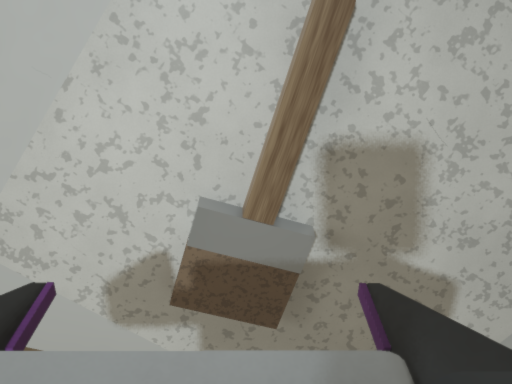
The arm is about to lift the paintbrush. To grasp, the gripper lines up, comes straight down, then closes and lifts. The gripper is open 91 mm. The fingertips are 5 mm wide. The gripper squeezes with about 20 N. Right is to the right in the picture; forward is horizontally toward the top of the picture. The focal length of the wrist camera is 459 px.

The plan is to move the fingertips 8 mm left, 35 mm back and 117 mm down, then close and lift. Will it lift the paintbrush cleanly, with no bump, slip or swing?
Yes.
